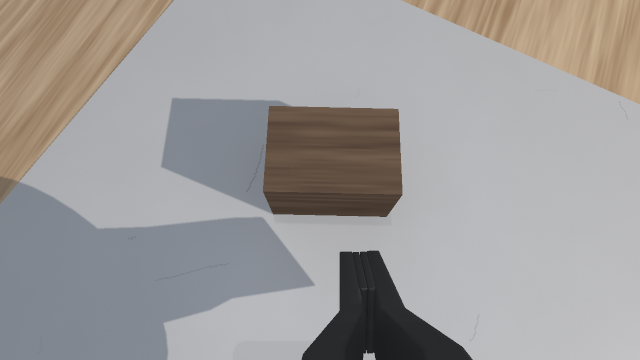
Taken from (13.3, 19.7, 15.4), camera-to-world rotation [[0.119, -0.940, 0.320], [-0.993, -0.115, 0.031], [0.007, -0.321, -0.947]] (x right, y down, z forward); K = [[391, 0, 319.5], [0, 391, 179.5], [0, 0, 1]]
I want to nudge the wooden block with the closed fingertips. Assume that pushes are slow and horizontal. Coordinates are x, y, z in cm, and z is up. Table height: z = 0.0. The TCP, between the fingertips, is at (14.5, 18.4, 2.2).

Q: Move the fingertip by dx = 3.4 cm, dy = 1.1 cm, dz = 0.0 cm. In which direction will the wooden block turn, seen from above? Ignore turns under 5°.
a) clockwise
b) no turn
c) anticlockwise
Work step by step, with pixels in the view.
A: The push goes from (358, 281) to (336, 179).
In the view, it goes mostly up.
The center of mass is at (331, 165). Projected to the push's height, it's at (332, 159).
The push's line passes through the center of mass.
Pushing up, through the center of mass, slides it with almost no turn.
Answer: b
